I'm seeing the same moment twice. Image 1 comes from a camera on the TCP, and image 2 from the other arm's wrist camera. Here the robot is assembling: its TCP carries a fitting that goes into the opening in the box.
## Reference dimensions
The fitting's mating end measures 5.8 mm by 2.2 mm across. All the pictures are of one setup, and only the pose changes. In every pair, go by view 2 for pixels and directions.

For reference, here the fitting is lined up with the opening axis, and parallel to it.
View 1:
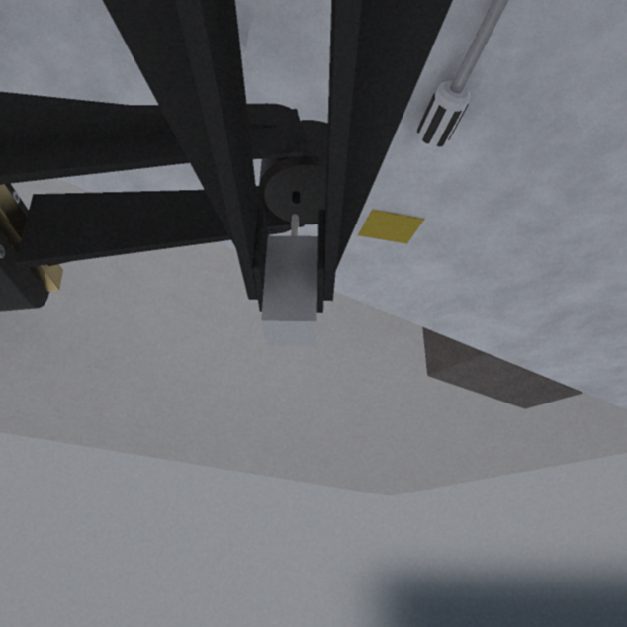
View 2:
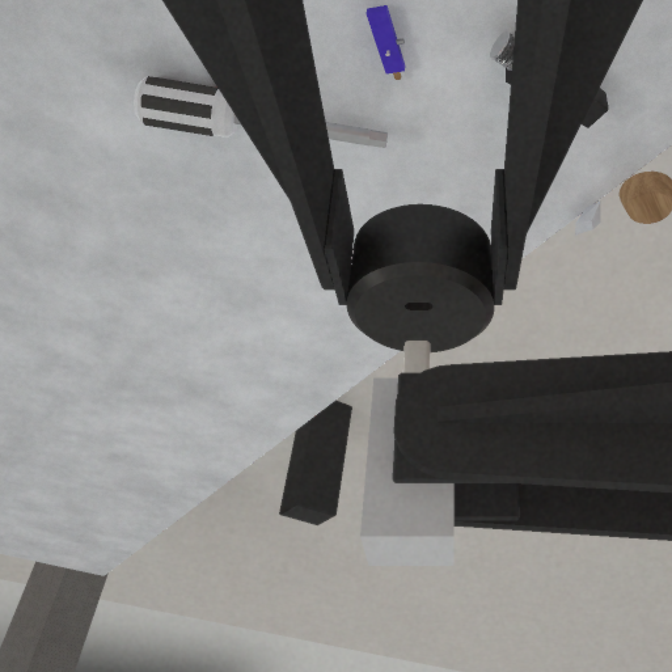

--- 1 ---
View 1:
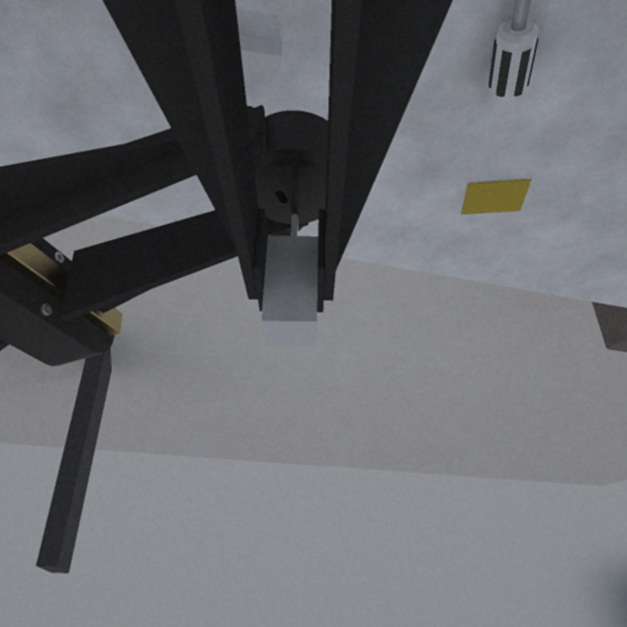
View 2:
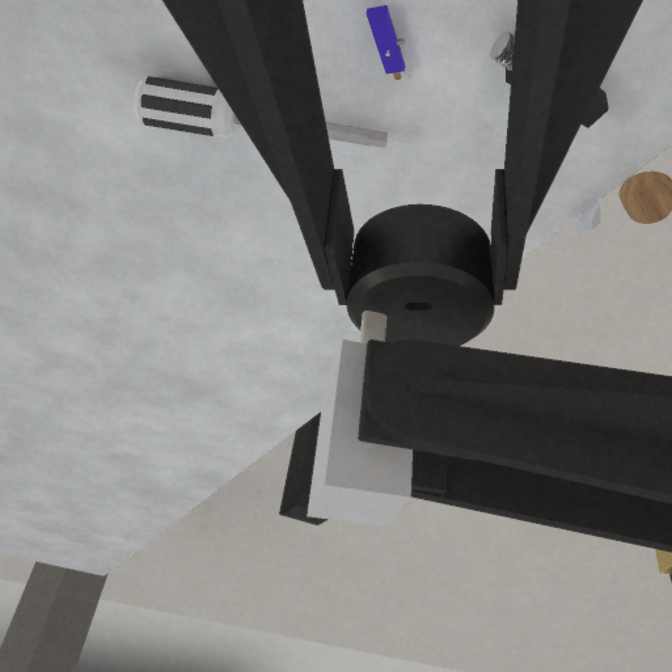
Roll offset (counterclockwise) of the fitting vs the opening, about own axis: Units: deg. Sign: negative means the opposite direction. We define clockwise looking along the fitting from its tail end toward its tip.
-20.2
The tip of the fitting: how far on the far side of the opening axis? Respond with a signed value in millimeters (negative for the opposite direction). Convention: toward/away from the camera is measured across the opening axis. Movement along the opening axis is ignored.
1.9
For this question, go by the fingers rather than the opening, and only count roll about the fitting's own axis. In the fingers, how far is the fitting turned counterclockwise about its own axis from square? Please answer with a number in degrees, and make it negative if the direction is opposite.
0.0
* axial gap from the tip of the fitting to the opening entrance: 1.7 mm

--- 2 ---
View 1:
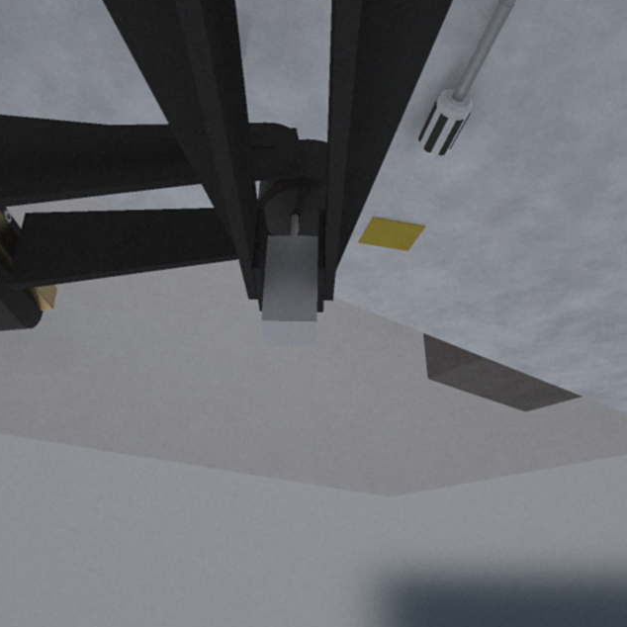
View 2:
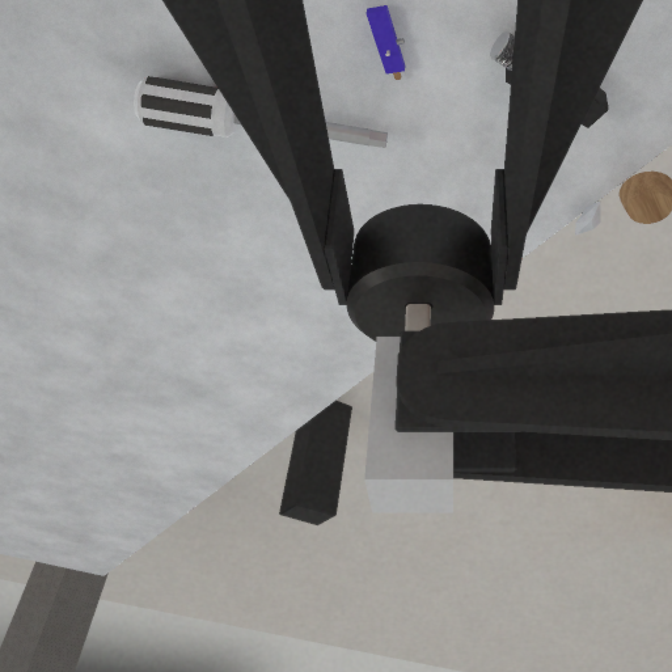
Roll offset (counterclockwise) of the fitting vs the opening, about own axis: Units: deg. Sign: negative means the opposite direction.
0.0
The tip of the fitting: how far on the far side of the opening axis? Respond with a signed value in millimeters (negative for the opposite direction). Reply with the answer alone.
-0.1
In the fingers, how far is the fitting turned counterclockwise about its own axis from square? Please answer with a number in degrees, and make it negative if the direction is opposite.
0.0
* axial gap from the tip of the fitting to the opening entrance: 0.1 mm

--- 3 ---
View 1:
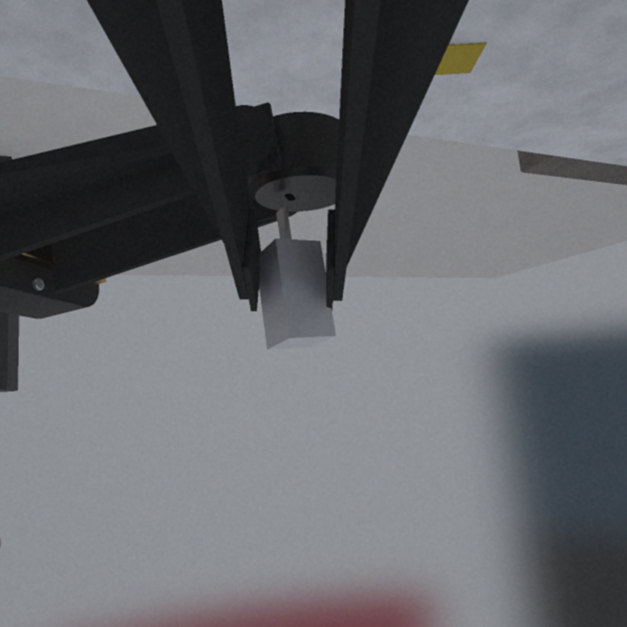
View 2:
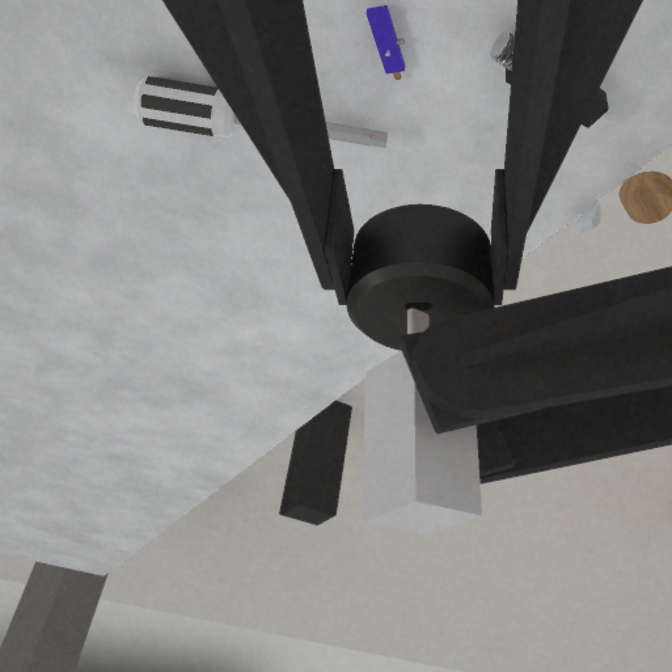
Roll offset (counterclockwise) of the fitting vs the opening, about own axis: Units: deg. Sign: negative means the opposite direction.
-42.0
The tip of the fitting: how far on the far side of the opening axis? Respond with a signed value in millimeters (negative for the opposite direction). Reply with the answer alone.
-3.2
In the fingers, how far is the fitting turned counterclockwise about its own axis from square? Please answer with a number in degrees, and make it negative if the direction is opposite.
-28.9
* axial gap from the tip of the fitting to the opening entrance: 4.3 mm

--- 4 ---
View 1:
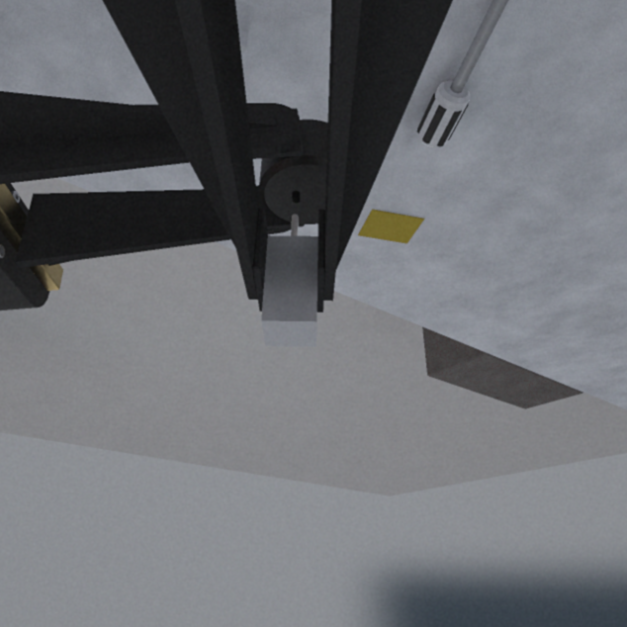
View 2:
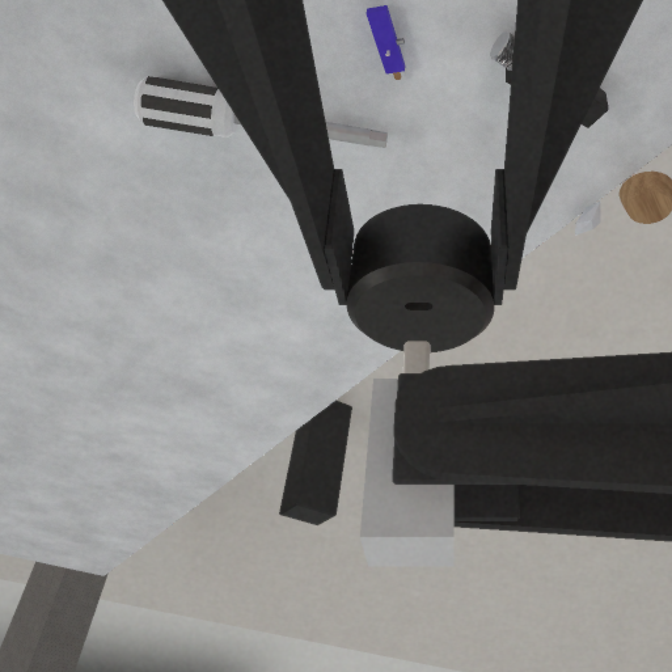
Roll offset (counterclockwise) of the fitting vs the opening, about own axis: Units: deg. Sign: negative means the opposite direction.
0.0
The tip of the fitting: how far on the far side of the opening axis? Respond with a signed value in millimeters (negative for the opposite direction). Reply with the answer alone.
0.0
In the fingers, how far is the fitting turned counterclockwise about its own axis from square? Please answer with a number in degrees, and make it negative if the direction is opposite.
0.0
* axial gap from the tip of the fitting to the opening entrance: 10.5 mm
